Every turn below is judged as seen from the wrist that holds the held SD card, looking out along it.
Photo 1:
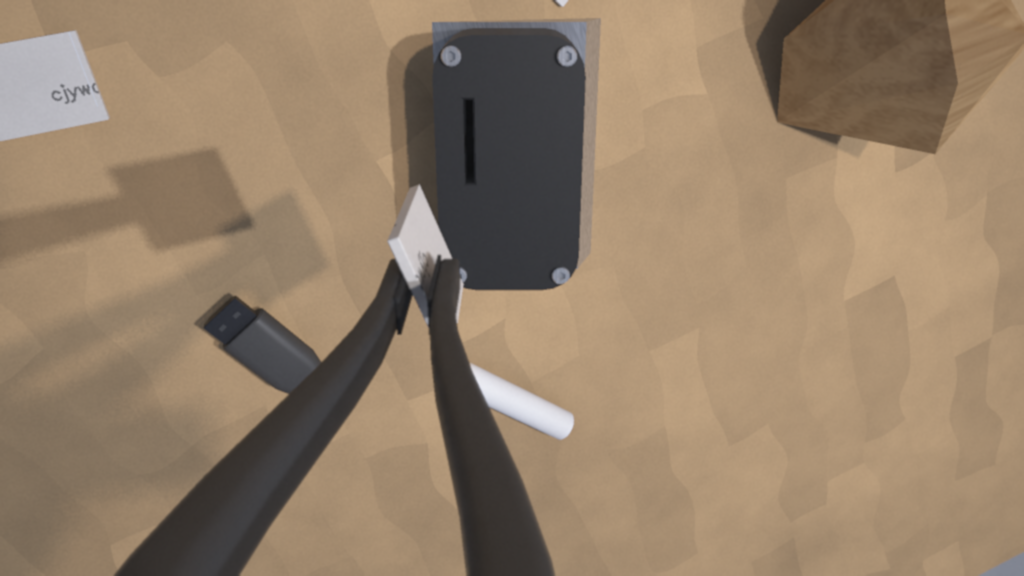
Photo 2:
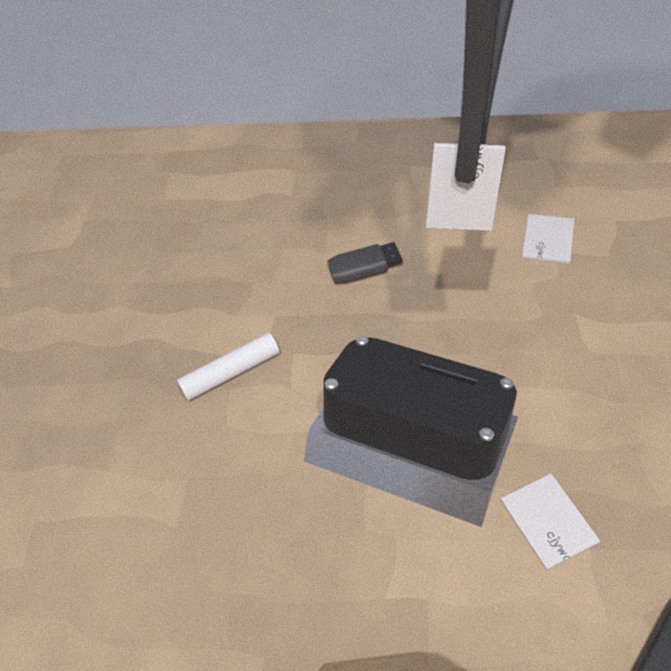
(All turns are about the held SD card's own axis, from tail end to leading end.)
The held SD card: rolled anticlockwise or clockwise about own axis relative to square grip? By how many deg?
Anticlockwise, 21 degrees
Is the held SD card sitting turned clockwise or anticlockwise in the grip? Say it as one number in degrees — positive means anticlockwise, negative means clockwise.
21
